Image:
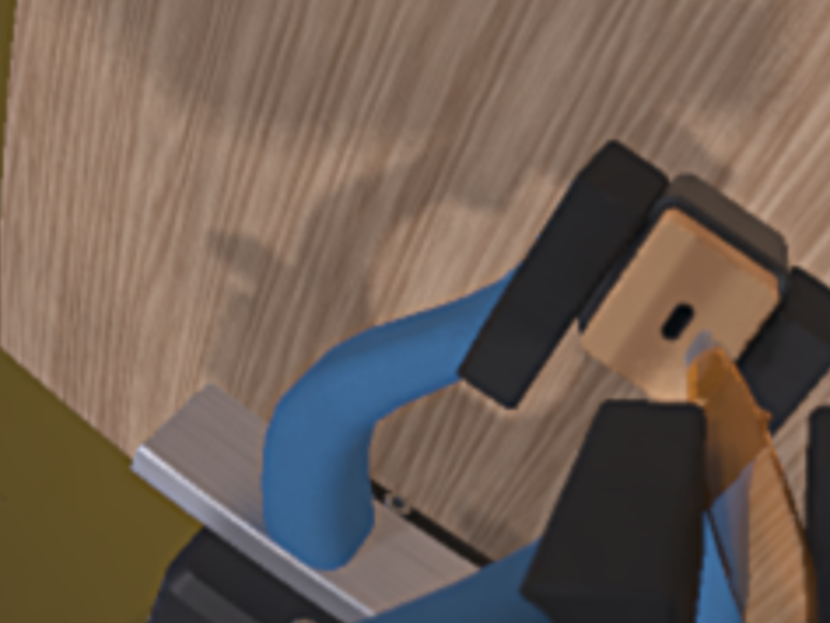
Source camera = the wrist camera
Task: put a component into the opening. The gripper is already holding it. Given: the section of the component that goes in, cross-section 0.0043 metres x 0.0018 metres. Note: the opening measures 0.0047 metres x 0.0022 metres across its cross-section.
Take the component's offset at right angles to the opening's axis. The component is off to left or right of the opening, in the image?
Right
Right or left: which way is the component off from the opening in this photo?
It's off to the right.
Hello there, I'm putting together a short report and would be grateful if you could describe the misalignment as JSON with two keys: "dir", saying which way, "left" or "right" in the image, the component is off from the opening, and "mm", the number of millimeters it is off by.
{"dir": "right", "mm": 2.9}
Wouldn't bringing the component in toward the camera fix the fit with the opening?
Yes
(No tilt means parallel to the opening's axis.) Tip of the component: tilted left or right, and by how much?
Left by 11.1°
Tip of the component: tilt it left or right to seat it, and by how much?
Right by 11.1°
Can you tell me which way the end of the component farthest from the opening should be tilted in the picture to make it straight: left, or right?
Left
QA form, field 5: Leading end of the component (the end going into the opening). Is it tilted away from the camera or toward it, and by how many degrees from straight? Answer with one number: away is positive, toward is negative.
-3.1°
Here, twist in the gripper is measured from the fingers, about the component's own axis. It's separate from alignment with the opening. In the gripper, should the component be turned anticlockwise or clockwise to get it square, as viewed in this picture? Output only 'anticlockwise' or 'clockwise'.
anticlockwise
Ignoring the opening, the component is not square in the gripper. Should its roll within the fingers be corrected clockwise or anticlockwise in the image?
Anticlockwise
